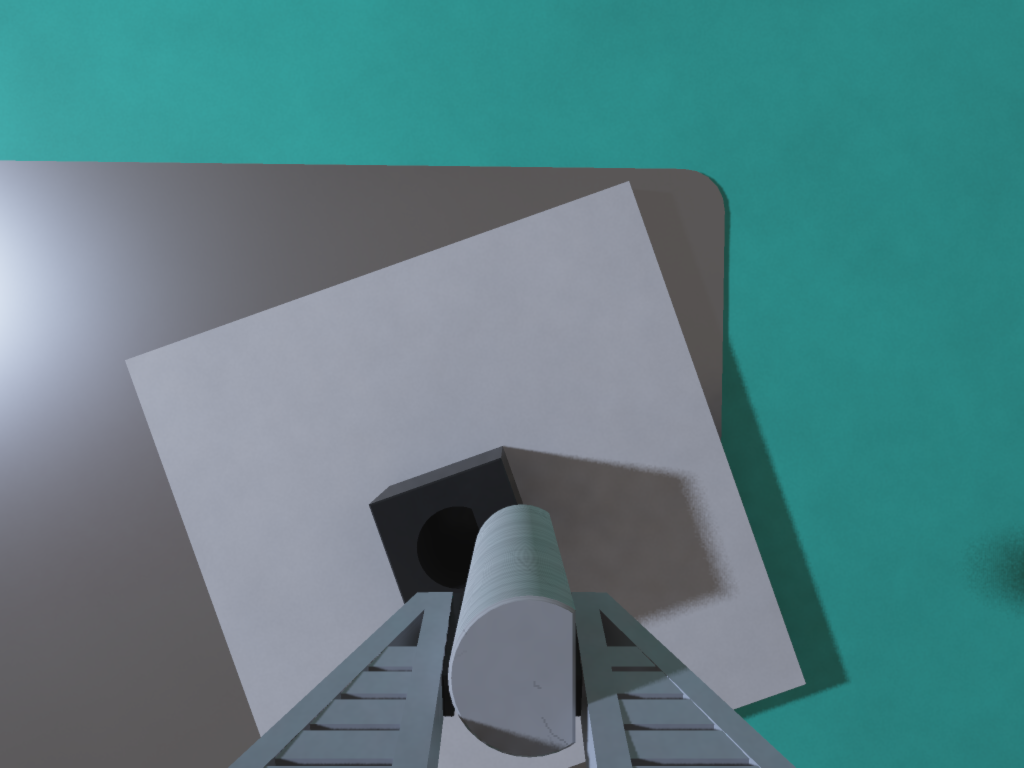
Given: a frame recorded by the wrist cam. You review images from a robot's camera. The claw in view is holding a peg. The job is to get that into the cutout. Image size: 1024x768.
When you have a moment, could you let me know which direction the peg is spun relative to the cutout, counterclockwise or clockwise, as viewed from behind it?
Clockwise
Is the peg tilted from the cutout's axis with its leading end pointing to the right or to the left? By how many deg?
0 degrees
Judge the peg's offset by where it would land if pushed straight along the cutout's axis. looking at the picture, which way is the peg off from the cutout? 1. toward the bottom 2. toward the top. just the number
2
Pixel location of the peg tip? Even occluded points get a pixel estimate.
(522, 551)
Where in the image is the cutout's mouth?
(458, 547)
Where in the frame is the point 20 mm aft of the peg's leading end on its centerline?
(524, 590)
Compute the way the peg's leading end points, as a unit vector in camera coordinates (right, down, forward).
[0.00, -0.01, 1.00]
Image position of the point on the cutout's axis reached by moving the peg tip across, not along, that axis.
(441, 598)
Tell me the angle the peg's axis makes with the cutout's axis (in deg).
0
